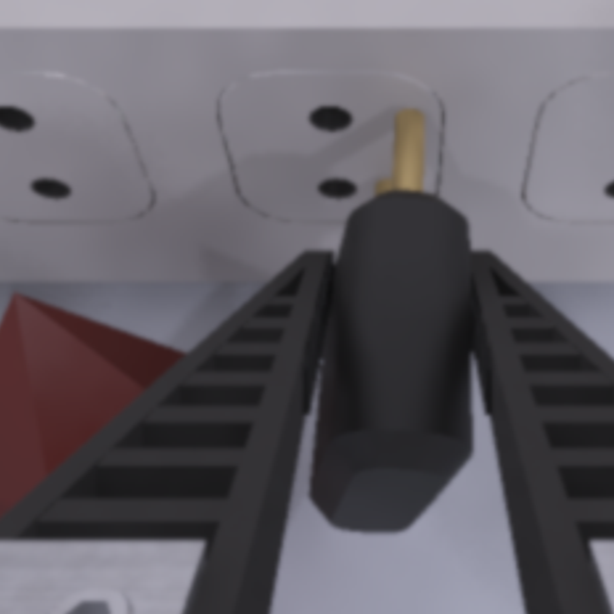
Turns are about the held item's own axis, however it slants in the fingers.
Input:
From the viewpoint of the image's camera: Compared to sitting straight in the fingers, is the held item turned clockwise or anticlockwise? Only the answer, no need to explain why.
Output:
clockwise
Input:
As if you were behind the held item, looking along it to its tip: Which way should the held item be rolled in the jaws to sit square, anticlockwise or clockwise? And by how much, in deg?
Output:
anticlockwise, 10 degrees
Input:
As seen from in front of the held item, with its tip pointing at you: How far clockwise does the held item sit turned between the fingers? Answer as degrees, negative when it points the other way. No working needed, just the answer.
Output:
-10
